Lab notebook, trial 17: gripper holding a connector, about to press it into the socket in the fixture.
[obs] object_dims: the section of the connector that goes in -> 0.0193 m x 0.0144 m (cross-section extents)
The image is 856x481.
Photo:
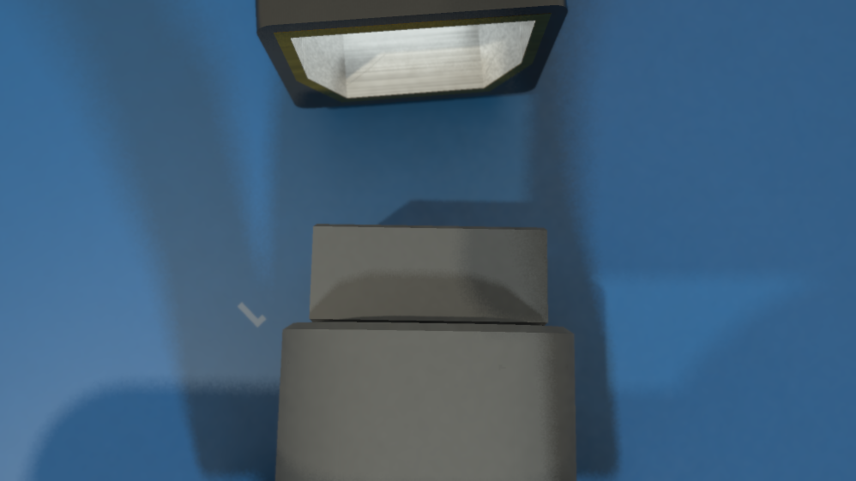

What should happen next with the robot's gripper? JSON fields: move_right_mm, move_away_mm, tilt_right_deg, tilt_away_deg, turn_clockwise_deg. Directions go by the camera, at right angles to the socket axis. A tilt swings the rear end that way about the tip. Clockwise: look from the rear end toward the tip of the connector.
{"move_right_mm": -0.1, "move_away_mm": -3.7, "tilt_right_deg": 6, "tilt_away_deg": 0, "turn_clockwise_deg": 0}
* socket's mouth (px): [414, 64]
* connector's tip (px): [430, 237]
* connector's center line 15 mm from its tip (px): [427, 404]
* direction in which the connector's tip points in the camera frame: [0.01, -0.99, 0.16]
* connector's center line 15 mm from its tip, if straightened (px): [443, 403]
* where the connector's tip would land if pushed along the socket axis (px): [417, 79]
